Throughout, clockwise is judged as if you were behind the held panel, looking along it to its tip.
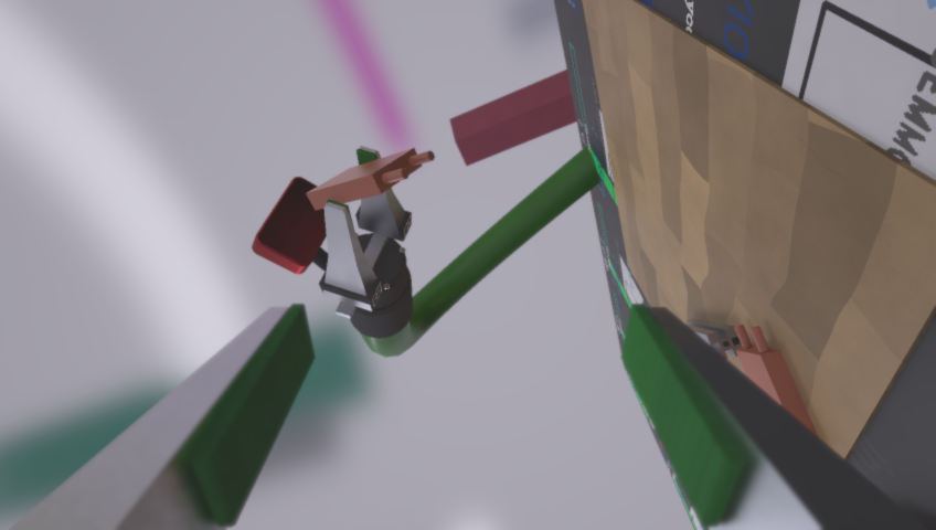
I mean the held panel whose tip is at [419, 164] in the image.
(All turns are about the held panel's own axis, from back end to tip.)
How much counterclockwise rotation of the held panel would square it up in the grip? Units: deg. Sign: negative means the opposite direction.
-23
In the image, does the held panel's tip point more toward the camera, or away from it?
toward
